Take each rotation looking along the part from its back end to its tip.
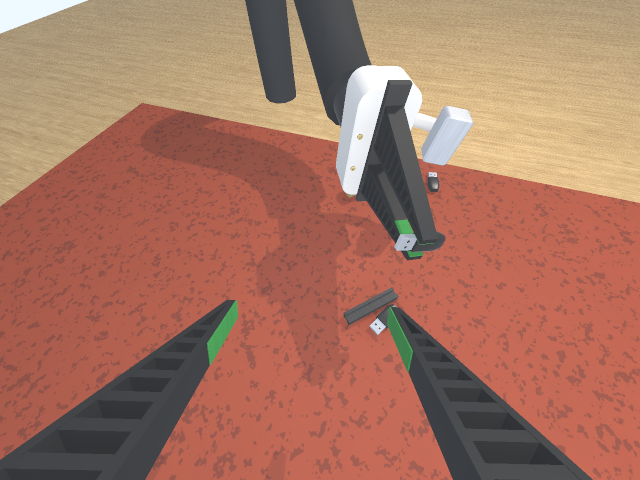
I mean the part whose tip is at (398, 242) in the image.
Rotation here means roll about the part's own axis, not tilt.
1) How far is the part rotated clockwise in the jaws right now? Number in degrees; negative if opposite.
15.0
